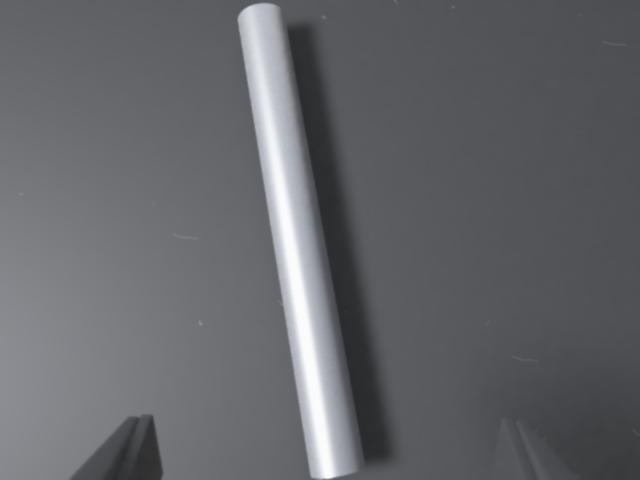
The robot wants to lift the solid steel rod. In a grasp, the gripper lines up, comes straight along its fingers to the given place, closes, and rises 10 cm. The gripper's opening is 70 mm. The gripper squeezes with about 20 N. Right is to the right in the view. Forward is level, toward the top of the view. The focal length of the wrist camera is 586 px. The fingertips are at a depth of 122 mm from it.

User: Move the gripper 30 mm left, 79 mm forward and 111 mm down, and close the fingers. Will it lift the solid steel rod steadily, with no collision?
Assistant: Yes.
